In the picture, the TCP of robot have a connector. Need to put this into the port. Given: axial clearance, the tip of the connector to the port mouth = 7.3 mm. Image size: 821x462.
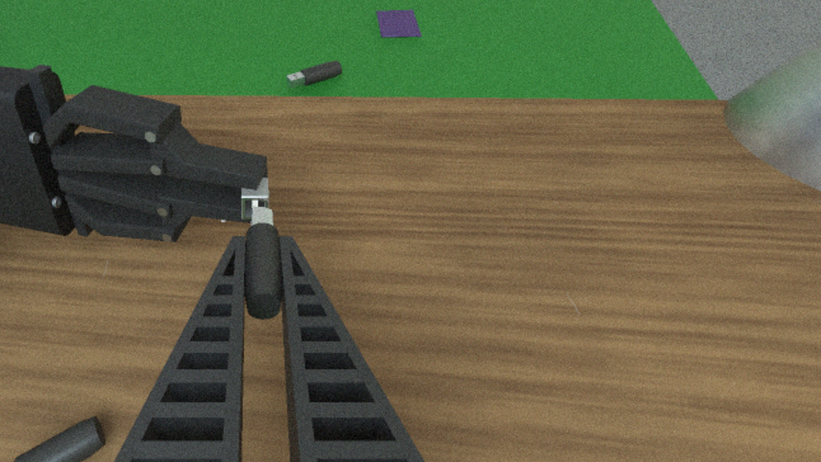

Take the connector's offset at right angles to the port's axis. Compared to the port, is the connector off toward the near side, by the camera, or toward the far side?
Toward the near side, 3 mm.
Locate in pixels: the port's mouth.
(254, 208)
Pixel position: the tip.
(261, 215)
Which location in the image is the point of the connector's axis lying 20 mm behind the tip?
(262, 252)
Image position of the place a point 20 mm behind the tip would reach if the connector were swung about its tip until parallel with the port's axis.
(262, 252)
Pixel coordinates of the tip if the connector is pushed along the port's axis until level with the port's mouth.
(261, 203)
